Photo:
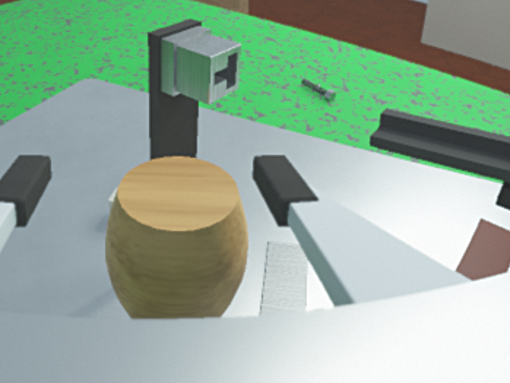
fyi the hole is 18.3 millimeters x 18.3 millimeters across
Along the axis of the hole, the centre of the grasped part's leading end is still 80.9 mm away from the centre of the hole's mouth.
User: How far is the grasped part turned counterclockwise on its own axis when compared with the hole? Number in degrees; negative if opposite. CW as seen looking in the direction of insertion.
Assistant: -1.0

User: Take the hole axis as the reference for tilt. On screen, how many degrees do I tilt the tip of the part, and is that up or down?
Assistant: 6.1°, up

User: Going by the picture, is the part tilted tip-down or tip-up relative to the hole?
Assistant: tip-down

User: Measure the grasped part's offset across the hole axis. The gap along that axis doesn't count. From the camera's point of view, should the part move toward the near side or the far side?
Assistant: Toward the far side.

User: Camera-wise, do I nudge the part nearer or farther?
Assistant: farther

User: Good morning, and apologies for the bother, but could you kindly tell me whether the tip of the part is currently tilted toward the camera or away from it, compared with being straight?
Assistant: Away

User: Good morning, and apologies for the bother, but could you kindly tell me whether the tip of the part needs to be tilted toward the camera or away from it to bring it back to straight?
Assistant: Toward

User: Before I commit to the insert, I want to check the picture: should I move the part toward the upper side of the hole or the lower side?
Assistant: Move it toward the upper side in the picture.

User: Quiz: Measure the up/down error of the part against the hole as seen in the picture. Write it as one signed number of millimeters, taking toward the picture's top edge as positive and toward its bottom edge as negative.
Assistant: -2 mm

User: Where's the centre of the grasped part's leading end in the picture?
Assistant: (375, 132)

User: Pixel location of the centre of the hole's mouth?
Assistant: (225, 73)

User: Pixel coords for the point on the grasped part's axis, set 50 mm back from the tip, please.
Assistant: (492, 161)

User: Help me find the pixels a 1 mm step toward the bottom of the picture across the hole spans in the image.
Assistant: 2.0

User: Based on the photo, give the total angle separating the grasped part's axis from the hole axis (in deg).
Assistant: 6.6°
